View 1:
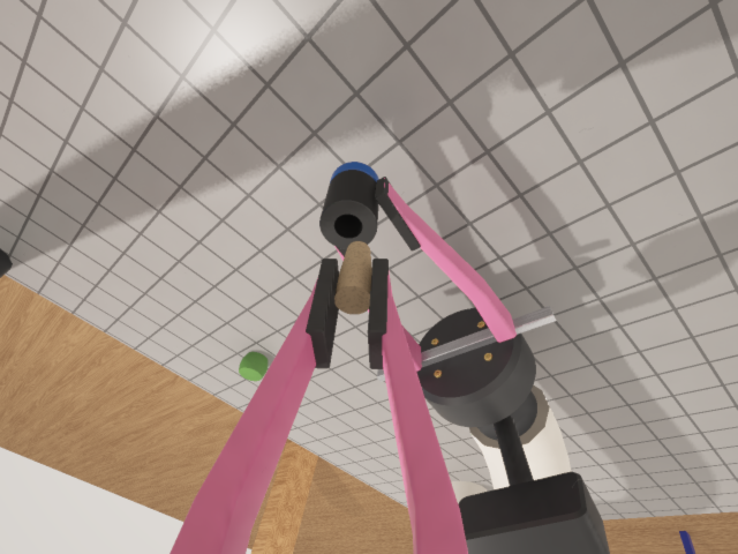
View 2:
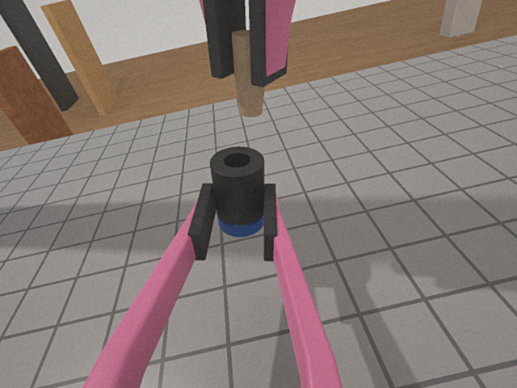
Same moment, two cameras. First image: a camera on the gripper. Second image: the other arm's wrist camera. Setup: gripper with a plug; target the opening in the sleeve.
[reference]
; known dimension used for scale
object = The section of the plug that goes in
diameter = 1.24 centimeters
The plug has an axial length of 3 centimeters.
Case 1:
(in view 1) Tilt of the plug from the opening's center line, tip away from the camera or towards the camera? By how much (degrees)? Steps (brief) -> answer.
If it were straight, the plug would be seen about 36° from end-on
It's seen about 35° from end-on
Its back end leans 36 - 35 = 1° towards the camera, so its tip points away from the camera
Answer: Away, 1°
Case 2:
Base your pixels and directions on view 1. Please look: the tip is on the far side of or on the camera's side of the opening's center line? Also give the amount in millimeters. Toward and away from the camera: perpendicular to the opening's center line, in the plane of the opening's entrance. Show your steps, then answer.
View 1: tip at (358, 251), opening at (348, 226)
View 2: tip at (251, 112), opening at (237, 160)
Let g be the gap along the axis, d the offset away from view 1's camera, and s the offset to the right in view 1
s ≈ 5.9 mm
In view 1 it looks 9.0 mm out along the axis: 0.54 g + 0.84 d - 0.02 s = 9.0
In view 2 it looks 19.7 mm out along the axis: 0.84 g - 0.36 d - 0.4 s = 19.7
Solving: g = 24.2 mm, d = -4.7 mm
Answer: Camera's side, 4.7 mm
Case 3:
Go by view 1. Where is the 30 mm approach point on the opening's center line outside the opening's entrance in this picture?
(341, 267)
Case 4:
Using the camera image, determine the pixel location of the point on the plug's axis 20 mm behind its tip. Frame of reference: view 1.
(355, 282)
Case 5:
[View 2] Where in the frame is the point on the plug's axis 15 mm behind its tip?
(250, 76)
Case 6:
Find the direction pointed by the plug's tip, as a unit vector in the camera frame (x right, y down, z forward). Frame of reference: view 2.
[0.00, 0.78, 0.63]
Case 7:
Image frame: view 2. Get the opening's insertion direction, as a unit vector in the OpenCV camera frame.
[0.02, 0.77, 0.64]
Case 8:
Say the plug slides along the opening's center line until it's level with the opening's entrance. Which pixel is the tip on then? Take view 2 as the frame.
(252, 160)
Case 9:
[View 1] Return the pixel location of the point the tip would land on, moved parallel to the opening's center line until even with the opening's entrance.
(362, 219)
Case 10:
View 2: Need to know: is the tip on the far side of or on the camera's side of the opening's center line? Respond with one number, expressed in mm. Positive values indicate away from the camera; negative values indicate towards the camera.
-1.0
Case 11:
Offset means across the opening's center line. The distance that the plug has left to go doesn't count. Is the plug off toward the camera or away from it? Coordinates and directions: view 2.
toward
